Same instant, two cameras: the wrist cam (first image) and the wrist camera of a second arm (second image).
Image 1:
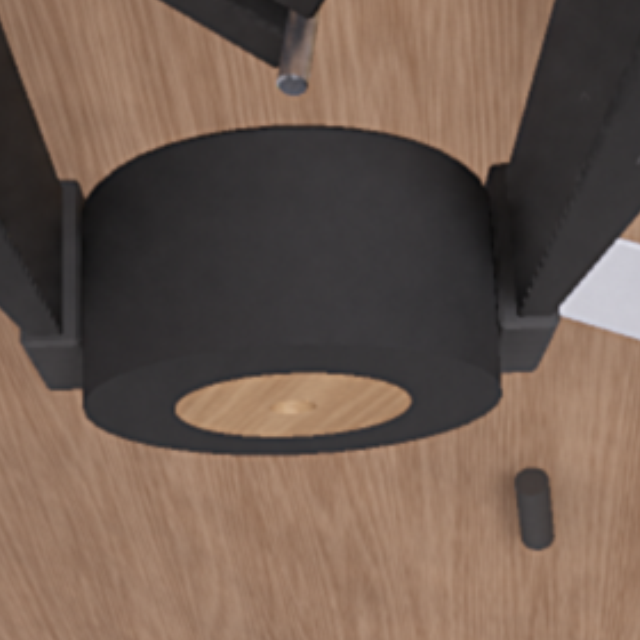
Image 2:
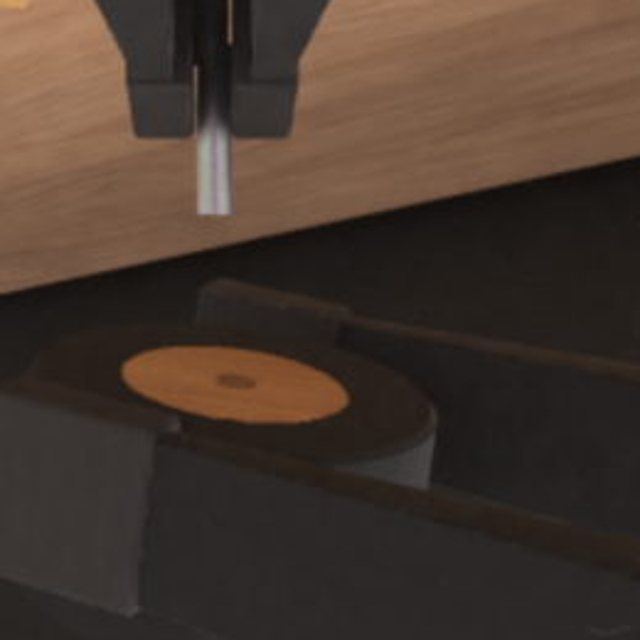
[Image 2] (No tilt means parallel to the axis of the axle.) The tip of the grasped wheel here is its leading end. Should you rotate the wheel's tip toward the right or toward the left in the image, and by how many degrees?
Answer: Toward the left, 8°
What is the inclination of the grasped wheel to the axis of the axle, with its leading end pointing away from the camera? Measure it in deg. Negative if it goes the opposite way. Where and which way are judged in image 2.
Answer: -13
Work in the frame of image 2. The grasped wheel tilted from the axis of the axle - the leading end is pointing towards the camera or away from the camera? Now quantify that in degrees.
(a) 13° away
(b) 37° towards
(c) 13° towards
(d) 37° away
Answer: c
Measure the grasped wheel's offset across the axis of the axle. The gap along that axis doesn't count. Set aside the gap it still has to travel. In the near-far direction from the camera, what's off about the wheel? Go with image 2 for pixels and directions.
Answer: It's too far from the camera.
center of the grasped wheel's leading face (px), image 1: (285, 209)
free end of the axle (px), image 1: (292, 87)
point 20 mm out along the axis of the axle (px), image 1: (267, 238)
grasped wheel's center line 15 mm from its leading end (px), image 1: (291, 347)
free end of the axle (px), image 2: (215, 216)
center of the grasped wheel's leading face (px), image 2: (234, 381)
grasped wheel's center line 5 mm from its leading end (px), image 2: (228, 427)
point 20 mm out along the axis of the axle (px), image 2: (219, 412)
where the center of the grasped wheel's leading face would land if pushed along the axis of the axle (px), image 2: (231, 216)
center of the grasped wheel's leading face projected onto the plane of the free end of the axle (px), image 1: (305, 81)
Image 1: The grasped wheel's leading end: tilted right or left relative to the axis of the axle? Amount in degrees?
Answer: 10° left
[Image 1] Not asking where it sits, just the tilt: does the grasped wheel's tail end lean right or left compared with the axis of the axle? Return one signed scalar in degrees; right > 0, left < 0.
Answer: 10
